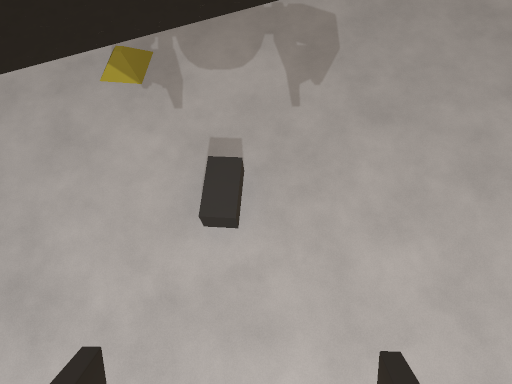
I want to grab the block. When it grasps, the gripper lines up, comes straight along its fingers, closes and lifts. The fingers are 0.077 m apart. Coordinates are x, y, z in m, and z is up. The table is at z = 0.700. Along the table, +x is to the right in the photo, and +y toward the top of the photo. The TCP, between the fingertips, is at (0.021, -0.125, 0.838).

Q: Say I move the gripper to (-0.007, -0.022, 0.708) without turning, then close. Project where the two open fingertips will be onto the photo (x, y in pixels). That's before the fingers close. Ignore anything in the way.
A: (169, 212) and (271, 211)

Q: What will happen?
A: It's held firmly, and lifts cleanly.

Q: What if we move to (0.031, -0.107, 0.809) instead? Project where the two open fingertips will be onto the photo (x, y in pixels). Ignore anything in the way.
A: (170, 314) and (375, 317)
